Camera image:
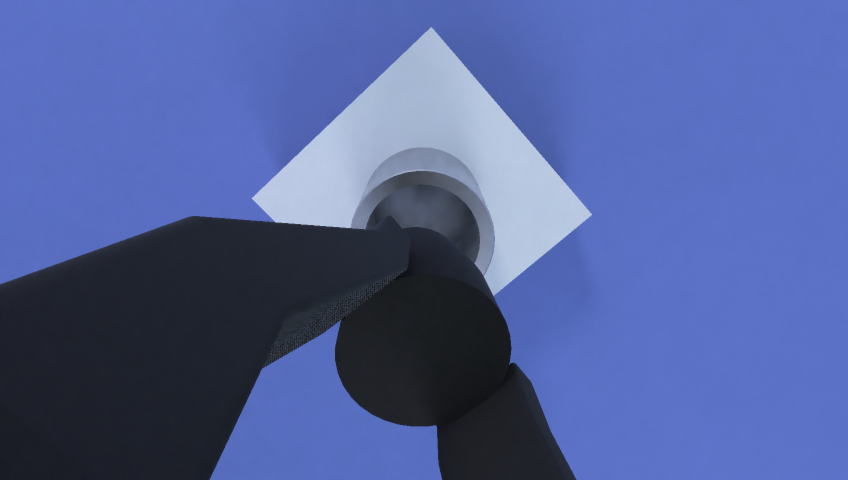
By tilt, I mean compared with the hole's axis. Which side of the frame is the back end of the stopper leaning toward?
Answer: Right
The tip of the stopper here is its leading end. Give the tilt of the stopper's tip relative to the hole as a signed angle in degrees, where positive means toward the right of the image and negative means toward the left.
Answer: -4°
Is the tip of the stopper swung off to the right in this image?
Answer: No.
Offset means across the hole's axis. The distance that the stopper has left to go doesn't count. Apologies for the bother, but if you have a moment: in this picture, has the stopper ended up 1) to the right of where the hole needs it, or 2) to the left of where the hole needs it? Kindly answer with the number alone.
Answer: 2
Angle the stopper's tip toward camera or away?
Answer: away
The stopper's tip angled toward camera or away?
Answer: toward
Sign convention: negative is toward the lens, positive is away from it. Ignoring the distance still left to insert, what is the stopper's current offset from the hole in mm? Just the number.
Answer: 0.8
